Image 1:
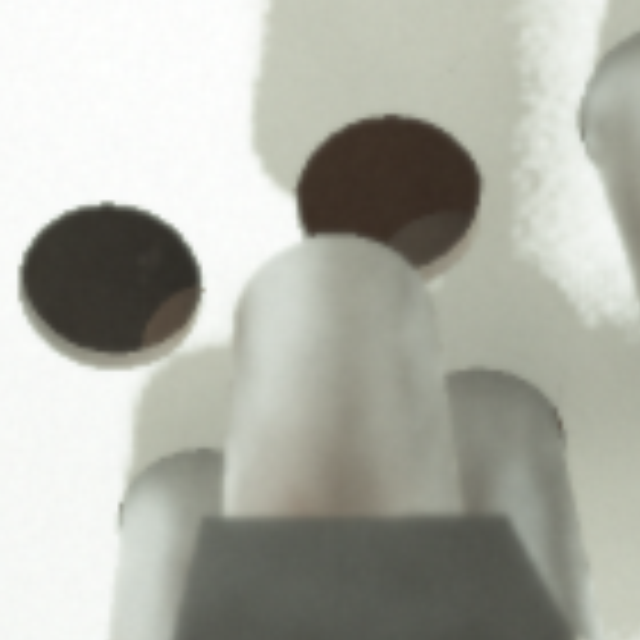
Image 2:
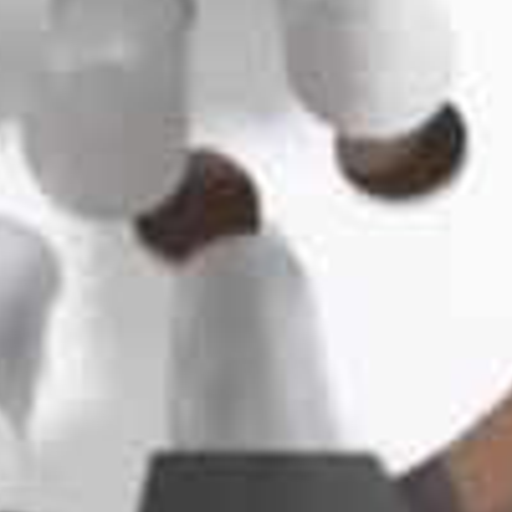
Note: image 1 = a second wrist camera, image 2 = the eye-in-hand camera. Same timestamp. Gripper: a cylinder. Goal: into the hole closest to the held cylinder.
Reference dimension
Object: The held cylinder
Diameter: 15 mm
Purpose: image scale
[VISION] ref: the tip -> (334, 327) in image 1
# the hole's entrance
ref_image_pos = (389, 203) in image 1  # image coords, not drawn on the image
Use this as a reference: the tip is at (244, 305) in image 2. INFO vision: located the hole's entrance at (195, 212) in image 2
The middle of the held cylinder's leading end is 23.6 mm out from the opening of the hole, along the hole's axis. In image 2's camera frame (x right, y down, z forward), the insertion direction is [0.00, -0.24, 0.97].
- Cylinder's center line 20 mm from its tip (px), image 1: (340, 459)
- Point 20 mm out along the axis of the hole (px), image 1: (400, 307)
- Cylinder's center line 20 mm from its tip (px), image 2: (250, 405)
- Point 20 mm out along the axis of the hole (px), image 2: (194, 289)
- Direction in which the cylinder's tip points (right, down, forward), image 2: [0.00, -0.24, 0.97]
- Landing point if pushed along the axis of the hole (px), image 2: (239, 212)
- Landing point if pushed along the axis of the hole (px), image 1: (328, 203)

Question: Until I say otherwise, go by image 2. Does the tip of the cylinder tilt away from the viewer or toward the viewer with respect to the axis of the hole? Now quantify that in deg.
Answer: 0 degrees

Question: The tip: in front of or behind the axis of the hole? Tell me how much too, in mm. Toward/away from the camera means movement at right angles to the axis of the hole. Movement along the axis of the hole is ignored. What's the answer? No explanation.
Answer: Behind, 0.2 mm

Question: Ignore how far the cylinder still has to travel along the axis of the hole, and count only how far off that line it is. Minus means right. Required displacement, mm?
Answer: 5.0 mm

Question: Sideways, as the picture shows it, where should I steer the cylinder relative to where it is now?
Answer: Further left
